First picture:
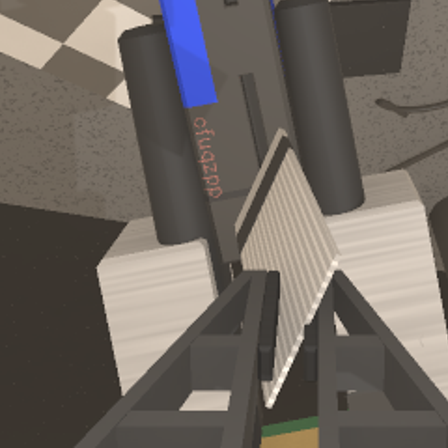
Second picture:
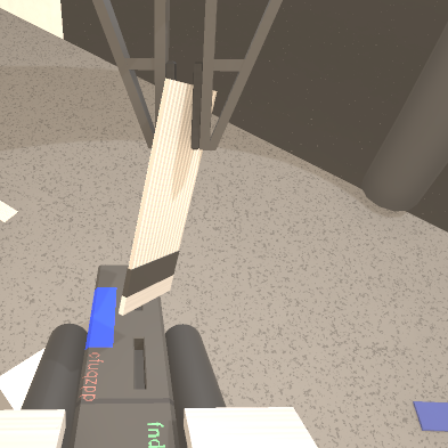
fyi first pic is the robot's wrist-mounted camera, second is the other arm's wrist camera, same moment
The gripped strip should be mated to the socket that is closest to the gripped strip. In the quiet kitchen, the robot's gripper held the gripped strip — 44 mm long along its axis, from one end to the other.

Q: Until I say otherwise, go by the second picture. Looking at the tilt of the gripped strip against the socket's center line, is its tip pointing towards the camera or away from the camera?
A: towards
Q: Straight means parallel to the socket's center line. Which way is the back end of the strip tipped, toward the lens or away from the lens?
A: Away from the lens
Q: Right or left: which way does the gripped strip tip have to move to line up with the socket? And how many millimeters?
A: left, 1.1 mm
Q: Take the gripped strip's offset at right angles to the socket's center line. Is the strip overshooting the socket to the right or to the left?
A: right
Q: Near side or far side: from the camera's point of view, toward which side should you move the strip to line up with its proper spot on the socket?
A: Far side
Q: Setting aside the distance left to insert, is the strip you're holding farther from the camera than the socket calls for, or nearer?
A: Nearer
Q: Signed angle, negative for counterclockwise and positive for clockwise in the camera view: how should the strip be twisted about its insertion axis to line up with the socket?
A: -36°
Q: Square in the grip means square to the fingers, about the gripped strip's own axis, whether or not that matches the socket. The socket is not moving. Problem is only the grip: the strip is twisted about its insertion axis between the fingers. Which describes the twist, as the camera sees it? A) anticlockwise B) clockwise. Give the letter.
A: B
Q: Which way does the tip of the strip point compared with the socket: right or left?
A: Left
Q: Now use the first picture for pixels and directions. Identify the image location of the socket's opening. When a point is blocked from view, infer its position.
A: (255, 122)
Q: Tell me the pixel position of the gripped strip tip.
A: (259, 177)
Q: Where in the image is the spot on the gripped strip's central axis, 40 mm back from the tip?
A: (297, 311)
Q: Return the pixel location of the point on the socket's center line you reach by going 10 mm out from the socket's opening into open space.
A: (253, 142)
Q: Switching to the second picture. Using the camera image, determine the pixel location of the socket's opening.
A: (139, 360)
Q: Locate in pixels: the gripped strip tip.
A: (146, 300)
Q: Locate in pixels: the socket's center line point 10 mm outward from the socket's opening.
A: (140, 325)
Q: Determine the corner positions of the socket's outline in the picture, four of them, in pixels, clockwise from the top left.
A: (134, 337), (143, 337), (145, 388), (134, 388)
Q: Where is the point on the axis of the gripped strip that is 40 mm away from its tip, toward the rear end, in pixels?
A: (188, 107)
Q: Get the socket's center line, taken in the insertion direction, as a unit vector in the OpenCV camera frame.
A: [-0.05, 0.90, 0.42]
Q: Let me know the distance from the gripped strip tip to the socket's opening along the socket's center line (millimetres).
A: 18.2 mm
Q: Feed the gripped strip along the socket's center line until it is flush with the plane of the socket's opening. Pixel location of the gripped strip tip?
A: (143, 369)
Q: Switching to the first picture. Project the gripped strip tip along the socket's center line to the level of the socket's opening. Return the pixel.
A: (263, 137)
